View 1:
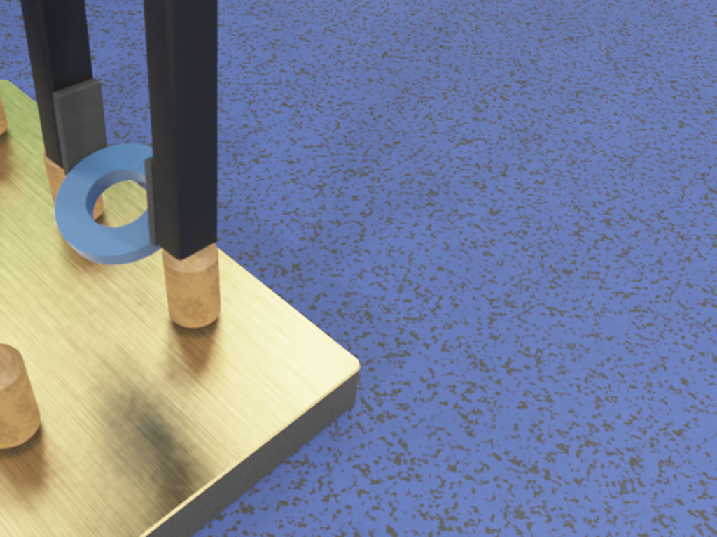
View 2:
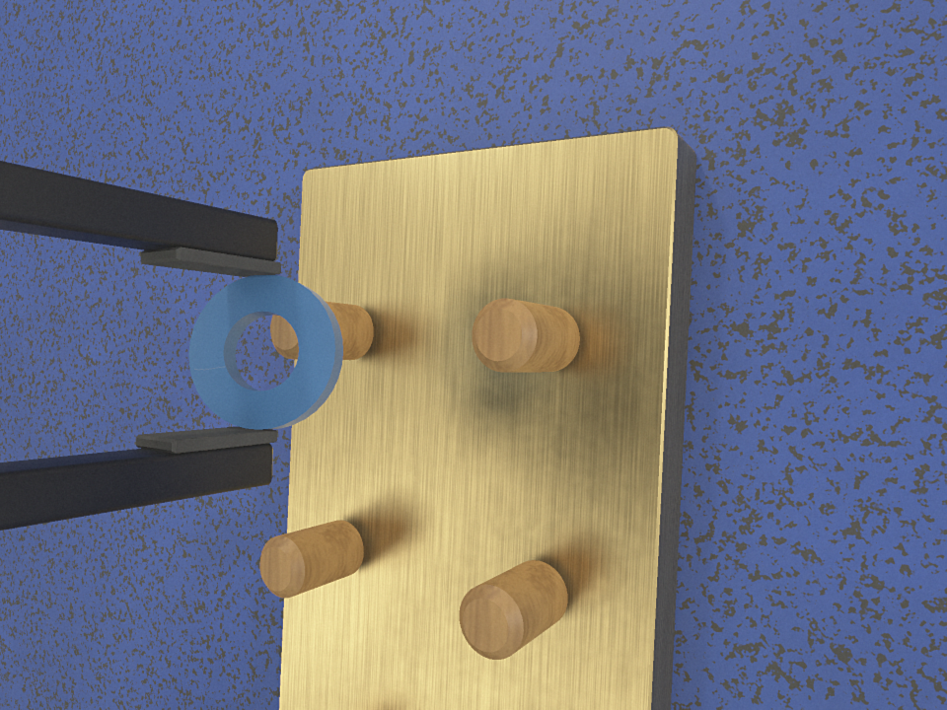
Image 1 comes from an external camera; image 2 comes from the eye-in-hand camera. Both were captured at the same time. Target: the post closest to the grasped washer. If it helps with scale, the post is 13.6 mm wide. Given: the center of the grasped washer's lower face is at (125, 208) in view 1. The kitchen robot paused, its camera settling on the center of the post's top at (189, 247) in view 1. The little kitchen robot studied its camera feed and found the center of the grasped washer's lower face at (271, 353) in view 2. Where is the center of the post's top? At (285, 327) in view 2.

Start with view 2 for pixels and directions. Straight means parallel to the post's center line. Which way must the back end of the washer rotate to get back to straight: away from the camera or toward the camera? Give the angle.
Away from the camera, 21°
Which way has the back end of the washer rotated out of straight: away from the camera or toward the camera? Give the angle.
Toward the camera, 21°
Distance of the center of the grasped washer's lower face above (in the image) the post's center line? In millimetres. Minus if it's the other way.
-5.3
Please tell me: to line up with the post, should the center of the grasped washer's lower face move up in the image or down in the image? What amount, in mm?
Up, 5.3 mm
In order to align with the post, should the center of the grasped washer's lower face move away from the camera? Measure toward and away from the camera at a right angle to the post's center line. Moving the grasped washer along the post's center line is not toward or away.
Yes
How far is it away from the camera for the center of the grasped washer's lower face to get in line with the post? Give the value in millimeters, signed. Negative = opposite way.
12.6
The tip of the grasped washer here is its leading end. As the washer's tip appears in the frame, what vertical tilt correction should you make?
Tip tilted up
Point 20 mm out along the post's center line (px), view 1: (184, 182)
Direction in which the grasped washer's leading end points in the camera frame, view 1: [0.09, 0.44, 0.89]
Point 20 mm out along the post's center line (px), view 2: (210, 322)
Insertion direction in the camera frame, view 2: [0.51, 0.02, 0.86]
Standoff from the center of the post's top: 16.0 mm
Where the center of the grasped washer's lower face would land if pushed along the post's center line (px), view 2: (328, 355)
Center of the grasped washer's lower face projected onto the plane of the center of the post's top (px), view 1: (133, 259)
